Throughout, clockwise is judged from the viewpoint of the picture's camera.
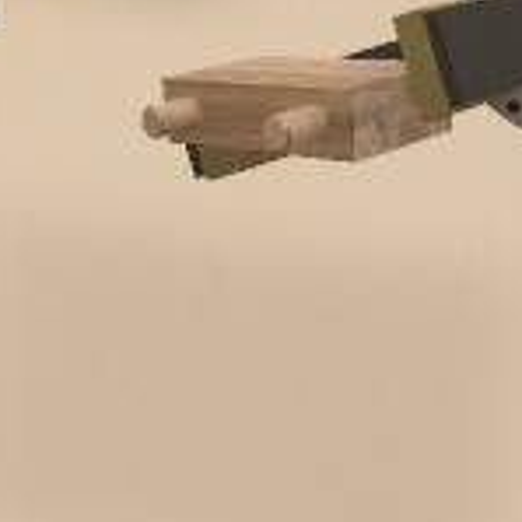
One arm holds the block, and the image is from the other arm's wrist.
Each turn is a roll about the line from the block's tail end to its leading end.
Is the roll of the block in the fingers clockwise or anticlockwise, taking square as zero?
clockwise
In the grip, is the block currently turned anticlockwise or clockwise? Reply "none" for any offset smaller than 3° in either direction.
clockwise
